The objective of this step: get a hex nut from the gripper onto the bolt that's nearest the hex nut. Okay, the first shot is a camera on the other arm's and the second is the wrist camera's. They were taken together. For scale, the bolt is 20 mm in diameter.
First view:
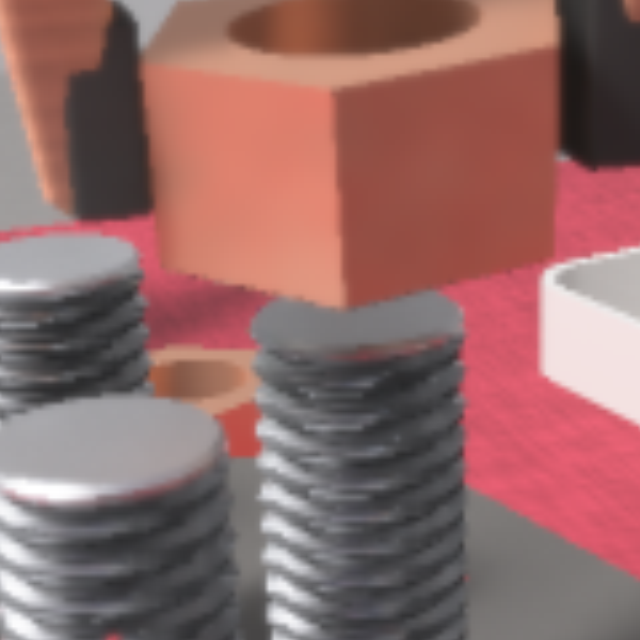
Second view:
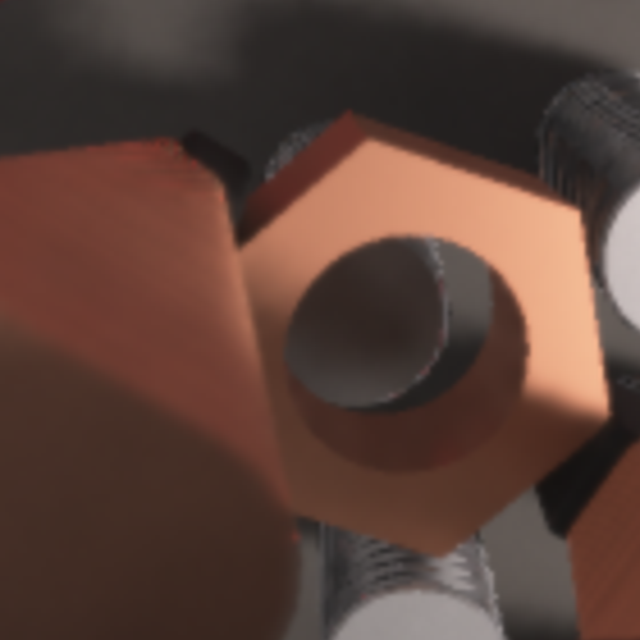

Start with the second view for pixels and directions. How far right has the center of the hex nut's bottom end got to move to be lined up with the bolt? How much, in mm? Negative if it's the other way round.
-3

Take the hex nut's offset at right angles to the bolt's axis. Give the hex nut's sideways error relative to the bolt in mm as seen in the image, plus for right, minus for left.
+3 mm
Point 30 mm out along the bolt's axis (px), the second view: (361,426)
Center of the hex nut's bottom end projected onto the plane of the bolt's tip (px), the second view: (377,279)
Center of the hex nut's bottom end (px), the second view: (381,307)

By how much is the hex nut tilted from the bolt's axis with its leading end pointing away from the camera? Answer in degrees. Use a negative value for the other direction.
3

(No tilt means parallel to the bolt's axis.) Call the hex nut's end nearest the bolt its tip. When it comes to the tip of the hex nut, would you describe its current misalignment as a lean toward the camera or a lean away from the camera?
Away
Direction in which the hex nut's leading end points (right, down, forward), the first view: [0.07, 0.85, 0.52]
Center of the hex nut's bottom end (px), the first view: (363,224)
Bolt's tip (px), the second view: (350,317)

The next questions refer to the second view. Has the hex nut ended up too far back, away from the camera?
No

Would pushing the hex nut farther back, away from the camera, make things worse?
No
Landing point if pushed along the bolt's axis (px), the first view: (366,328)
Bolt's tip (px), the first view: (356,312)
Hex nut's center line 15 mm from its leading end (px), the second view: (403,349)
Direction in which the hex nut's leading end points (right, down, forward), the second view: [-0.07, -0.24, 0.97]

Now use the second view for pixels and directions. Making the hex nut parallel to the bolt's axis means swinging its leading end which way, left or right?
Right

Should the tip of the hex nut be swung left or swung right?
It should be swung right.
